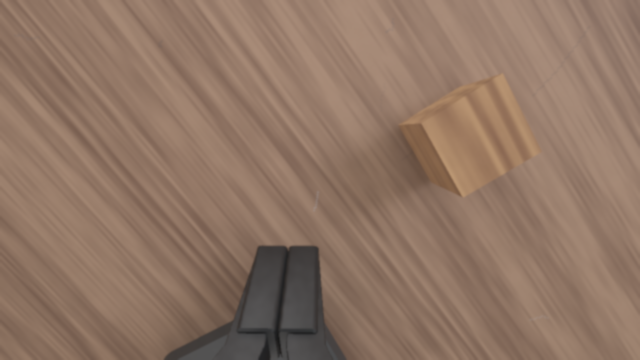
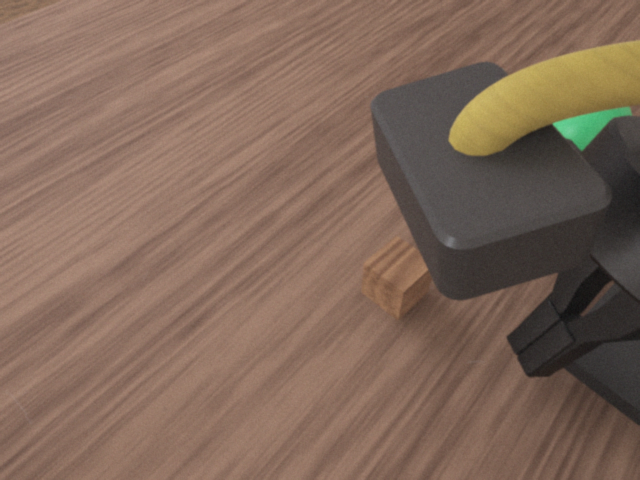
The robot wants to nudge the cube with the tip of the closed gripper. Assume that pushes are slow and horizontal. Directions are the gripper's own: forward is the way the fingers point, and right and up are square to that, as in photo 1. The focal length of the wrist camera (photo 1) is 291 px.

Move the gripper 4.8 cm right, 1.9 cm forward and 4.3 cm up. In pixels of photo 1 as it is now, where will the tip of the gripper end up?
(455, 110)

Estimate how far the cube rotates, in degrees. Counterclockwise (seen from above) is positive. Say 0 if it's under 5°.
-31

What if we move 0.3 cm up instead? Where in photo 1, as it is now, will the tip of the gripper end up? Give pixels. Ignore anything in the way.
(288, 253)

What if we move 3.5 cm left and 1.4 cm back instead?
(158, 299)
